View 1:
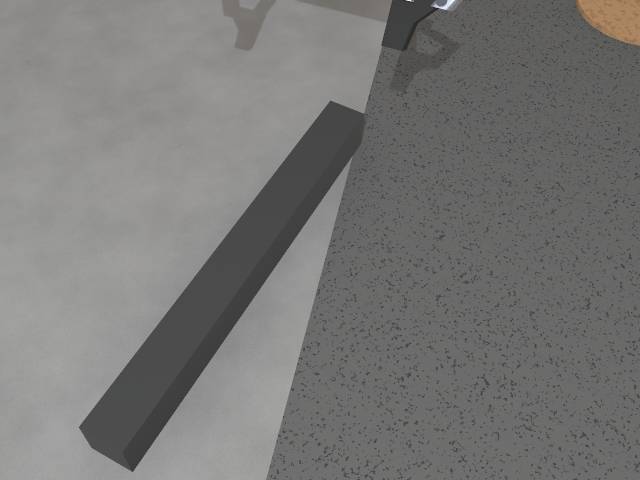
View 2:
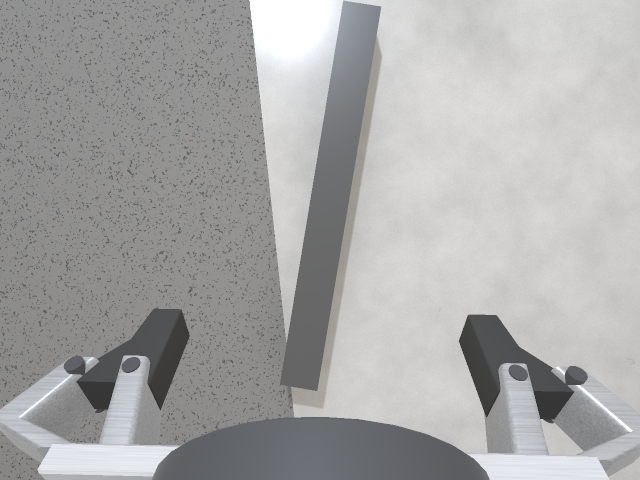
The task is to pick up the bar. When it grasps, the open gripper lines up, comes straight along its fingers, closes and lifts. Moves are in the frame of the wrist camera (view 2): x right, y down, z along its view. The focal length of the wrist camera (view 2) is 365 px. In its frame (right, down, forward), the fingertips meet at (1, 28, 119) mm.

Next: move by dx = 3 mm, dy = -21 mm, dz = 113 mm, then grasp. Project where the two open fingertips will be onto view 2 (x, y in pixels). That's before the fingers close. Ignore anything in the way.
(256, 249) and (398, 251)

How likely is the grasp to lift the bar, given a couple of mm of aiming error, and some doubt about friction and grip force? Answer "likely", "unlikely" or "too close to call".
likely
